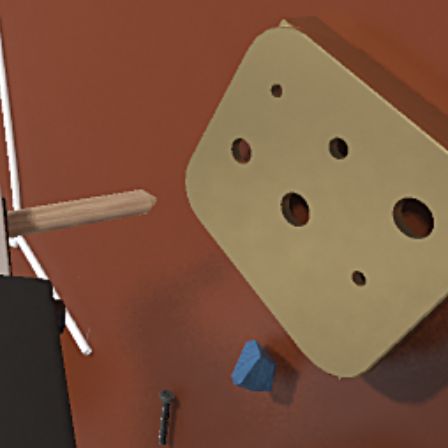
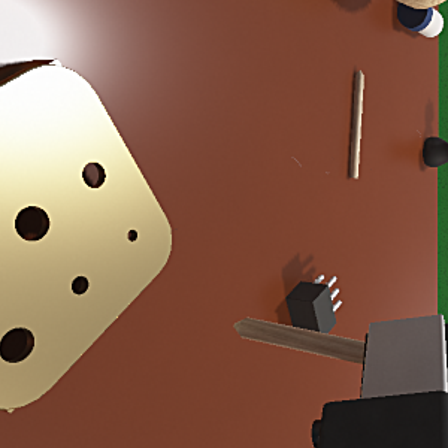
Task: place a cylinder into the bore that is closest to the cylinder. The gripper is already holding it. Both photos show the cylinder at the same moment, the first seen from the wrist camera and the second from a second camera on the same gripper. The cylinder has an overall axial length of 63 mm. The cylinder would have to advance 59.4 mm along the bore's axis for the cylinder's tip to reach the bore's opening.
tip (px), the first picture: (154, 199)
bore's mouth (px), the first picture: (338, 148)
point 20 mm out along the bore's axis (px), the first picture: (278, 160)
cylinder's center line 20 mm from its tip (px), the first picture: (76, 213)
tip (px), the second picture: (235, 325)
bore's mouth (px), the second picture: (80, 285)
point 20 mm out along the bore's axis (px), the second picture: (130, 293)
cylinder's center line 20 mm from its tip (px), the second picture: (303, 340)
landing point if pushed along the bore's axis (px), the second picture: (69, 295)
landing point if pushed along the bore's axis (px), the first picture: (351, 159)

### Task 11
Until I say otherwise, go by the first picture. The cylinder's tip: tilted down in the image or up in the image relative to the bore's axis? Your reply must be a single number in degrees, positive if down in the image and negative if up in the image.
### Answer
1

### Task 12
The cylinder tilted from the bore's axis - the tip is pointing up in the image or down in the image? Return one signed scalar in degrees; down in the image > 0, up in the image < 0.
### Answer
1

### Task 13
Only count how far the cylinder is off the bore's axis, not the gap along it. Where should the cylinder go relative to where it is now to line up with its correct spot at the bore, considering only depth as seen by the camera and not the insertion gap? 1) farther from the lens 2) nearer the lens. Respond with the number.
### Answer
1

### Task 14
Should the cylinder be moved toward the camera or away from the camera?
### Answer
away from the camera

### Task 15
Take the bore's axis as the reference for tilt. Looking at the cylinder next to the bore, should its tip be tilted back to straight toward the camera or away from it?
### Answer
Its tip should be tilted back toward the camera.

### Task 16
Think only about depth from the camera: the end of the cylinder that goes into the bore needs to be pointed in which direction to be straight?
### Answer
Toward the camera

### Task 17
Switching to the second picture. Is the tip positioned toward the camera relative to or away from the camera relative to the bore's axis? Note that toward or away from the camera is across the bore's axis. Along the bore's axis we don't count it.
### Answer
toward

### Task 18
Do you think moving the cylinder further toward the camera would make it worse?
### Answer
Yes

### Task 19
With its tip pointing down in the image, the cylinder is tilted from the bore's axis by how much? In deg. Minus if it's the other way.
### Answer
-2

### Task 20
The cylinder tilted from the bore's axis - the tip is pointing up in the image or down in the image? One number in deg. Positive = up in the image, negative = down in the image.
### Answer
2
